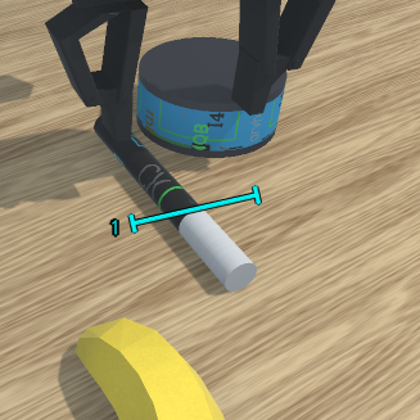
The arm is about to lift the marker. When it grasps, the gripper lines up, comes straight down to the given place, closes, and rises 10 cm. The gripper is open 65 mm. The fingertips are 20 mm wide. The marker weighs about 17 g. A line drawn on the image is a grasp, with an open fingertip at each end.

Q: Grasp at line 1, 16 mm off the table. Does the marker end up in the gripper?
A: No.
